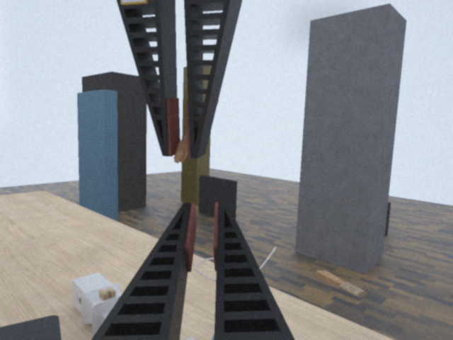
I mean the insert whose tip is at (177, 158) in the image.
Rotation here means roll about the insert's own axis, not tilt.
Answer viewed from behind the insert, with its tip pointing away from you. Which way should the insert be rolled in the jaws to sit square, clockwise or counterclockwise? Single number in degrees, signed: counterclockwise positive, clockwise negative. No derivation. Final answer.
-29
